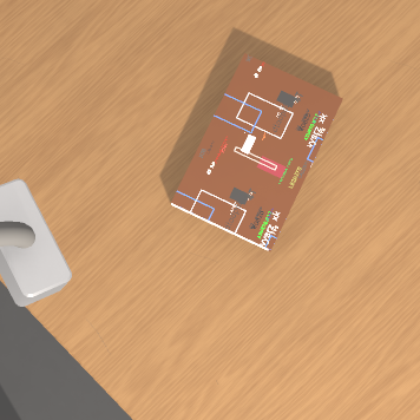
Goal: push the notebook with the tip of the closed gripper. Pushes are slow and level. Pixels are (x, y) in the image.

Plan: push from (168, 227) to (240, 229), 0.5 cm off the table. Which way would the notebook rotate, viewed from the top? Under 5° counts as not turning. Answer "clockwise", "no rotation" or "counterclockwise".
counterclockwise
